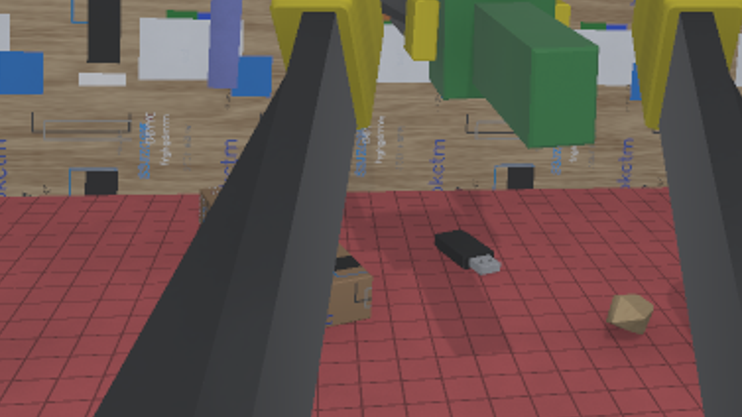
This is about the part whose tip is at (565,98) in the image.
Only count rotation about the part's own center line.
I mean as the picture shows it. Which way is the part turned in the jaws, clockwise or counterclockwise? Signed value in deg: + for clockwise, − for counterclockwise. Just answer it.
-3

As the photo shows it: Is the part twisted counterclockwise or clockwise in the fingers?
Counterclockwise
